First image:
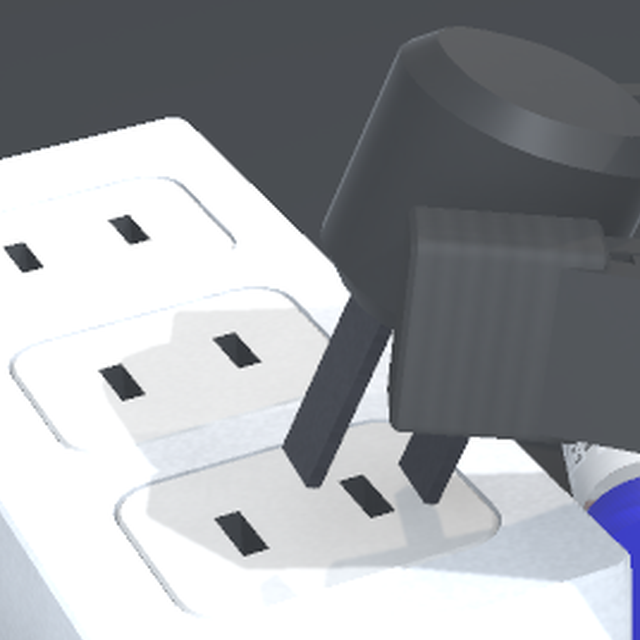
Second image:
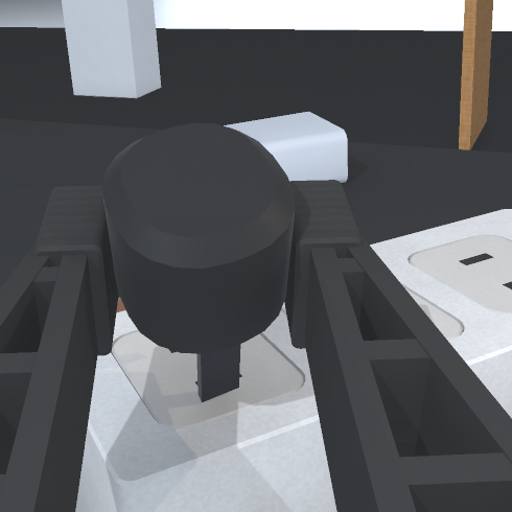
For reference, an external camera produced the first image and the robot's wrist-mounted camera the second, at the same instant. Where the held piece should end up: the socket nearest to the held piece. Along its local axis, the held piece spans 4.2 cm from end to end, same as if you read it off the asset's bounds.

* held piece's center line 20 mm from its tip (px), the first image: [444, 295]
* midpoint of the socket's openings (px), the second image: [203, 360]

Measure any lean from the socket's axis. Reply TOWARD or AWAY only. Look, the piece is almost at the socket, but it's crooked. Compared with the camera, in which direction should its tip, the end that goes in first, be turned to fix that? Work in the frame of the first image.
AWAY

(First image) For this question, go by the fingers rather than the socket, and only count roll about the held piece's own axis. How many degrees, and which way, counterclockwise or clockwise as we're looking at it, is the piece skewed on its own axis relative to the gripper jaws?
22 degrees counterclockwise

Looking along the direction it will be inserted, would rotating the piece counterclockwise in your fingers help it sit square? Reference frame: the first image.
No
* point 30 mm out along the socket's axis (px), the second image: [189, 193]

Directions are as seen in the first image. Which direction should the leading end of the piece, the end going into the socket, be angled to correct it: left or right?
right

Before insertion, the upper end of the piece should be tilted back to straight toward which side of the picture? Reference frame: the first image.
Left
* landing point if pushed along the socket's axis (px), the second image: [204, 378]
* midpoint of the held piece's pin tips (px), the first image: [358, 479]
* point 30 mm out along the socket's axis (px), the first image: [278, 225]
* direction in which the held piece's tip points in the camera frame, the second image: [-0.02, 0.69, 0.72]
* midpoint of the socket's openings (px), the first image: [304, 514]

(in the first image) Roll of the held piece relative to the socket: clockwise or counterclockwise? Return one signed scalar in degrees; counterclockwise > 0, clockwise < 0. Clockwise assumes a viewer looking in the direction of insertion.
-1

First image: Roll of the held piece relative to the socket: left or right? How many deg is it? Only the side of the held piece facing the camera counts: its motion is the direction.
1 deg left
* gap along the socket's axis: 3.4 mm
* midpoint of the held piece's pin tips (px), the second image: [202, 360]
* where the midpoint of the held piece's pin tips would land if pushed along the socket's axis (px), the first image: [360, 510]
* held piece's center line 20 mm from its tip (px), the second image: [200, 284]

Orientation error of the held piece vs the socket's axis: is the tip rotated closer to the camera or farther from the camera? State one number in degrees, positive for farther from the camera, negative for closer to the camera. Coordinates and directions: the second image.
26

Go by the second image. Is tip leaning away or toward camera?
away
